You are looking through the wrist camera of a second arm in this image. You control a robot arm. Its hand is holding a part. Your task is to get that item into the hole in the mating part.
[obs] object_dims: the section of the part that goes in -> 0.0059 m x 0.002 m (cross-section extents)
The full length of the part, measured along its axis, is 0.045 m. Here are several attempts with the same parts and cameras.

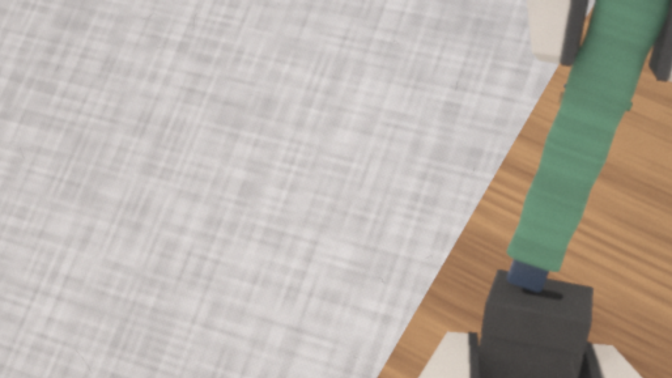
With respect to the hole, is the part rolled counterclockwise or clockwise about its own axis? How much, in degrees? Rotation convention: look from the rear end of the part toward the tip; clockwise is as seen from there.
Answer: Counterclockwise, 1 degree
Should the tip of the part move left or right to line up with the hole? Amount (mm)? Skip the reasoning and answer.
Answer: Right, 3.1 mm
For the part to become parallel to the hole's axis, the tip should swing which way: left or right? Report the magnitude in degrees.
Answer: Right, 9 degrees
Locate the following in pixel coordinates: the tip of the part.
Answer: (523, 284)

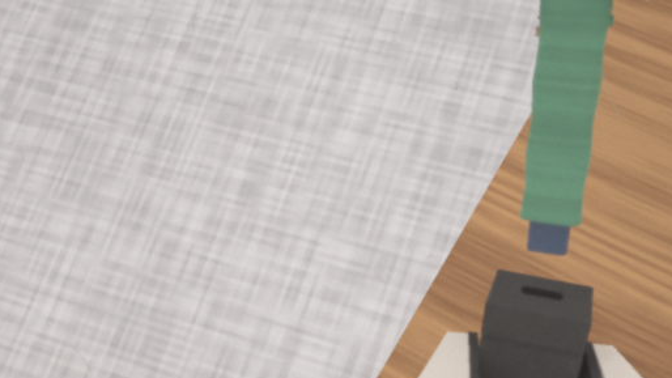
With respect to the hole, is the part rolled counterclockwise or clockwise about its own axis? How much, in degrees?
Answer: Clockwise, 6 degrees
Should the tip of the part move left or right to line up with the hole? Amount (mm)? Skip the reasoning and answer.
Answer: Right, 0.6 mm
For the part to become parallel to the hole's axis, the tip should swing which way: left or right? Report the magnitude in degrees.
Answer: Left, 4 degrees
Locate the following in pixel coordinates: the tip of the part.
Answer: (546, 251)
